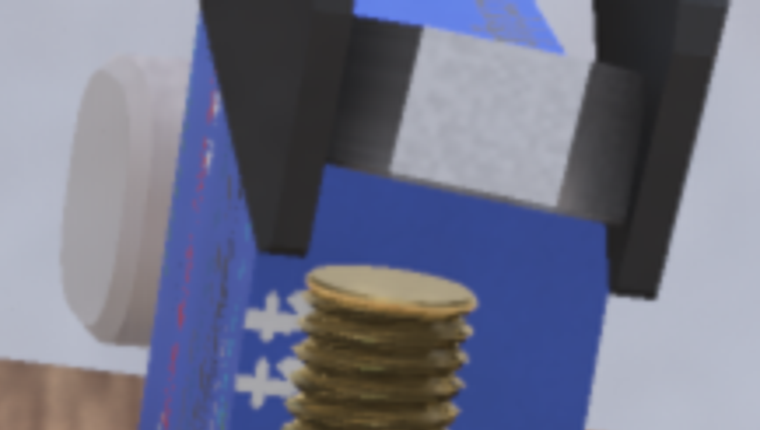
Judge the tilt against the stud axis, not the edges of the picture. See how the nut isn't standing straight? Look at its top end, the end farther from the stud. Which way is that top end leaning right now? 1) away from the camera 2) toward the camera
1
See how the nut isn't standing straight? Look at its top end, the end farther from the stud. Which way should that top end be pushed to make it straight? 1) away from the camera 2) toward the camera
2
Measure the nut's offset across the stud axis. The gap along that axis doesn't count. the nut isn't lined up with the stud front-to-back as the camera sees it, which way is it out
back, away from the camera
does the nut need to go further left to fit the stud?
yes
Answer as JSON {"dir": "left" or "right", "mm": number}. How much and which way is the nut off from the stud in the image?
{"dir": "right", "mm": 2.6}
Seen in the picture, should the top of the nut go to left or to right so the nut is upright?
left
